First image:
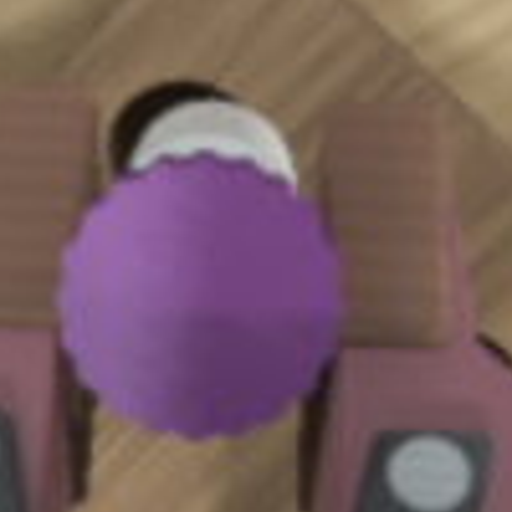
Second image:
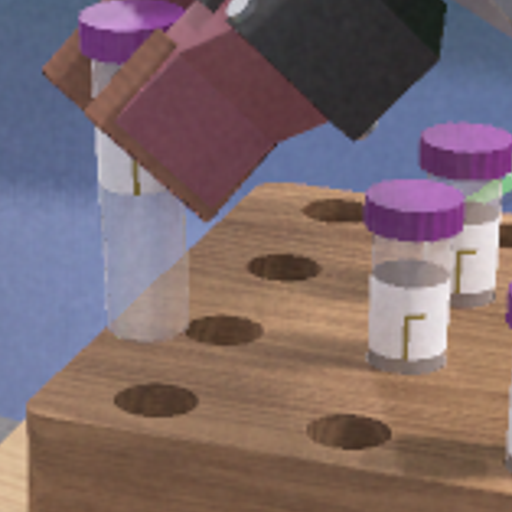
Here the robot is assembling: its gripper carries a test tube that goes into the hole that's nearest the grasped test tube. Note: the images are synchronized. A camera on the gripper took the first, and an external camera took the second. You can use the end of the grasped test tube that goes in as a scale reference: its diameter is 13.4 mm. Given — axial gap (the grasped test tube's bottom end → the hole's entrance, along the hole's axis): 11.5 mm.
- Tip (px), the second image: (149,329)
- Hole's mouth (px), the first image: (183,158)
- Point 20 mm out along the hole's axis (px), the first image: (175,204)
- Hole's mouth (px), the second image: (156,400)
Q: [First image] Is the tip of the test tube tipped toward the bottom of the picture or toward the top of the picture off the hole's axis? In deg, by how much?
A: Down, 3.3°
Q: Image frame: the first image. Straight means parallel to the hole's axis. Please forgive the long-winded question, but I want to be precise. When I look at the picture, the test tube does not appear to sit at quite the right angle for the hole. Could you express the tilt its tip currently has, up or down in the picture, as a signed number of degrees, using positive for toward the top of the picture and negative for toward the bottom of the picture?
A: -3.3°
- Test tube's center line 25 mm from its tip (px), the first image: (207,227)
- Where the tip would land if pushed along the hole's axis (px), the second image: (148,394)
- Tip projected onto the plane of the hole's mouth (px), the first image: (213,155)
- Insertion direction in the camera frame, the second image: [-0.04, 0.87, 0.50]
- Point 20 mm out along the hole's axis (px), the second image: (157,286)
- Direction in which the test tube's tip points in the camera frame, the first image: [0.01, -0.22, 0.98]
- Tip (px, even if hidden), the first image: (211,180)
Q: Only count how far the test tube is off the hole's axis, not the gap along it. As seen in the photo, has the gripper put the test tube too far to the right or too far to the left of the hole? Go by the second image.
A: It has put it too far to the left.
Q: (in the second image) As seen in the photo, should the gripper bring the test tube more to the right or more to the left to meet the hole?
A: It should bring it more to the right.
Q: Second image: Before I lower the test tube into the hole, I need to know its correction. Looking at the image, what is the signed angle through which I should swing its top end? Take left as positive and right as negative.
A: -3.1°
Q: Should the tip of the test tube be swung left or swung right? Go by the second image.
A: It should be swung left.
